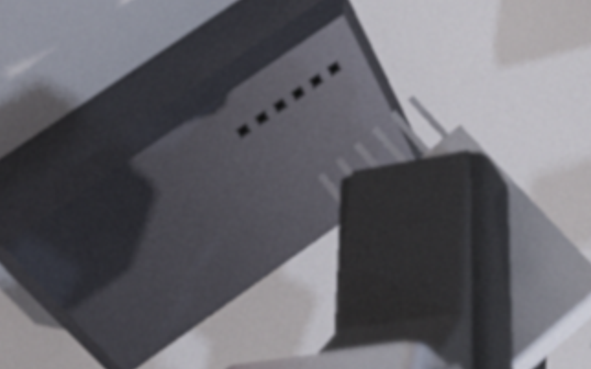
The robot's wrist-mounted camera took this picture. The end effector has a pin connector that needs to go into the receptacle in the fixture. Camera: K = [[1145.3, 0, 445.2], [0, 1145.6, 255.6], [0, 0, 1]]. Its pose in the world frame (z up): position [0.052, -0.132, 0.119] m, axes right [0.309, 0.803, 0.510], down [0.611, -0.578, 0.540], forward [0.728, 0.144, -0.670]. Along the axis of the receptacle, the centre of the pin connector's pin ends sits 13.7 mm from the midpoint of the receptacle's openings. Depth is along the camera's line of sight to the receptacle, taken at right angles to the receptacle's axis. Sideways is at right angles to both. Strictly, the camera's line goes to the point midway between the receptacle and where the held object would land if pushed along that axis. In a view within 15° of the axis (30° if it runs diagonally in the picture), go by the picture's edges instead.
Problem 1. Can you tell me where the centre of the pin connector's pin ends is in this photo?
(366, 137)

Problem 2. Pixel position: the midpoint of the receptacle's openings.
(289, 99)

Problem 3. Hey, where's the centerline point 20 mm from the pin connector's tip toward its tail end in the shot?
(471, 259)

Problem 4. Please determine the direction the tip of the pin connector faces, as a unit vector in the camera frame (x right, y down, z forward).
[-0.55, -0.65, 0.52]

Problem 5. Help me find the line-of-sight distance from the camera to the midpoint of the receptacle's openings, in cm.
13.4 cm

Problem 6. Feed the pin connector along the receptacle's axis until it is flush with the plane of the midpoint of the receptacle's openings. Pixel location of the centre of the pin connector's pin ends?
(311, 81)

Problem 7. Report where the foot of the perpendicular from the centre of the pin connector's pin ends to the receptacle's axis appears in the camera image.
(342, 156)

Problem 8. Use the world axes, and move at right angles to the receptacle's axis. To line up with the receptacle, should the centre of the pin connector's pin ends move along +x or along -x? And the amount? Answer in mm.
0 mm

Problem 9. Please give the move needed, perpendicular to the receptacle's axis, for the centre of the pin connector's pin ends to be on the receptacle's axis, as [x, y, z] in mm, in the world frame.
[0.3, -3.3, 0.0]

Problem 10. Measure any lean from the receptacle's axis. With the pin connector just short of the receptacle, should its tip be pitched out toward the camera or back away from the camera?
Back away from the camera

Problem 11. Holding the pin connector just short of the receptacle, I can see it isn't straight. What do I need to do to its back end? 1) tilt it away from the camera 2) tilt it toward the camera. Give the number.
2

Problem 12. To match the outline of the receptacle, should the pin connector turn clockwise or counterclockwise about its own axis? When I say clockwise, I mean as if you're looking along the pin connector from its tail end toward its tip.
Clockwise

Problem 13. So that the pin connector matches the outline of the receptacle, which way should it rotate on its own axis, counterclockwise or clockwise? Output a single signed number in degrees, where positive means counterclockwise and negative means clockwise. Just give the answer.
-10

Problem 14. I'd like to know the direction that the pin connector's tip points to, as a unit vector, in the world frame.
[-0.19, 0.01, -0.98]
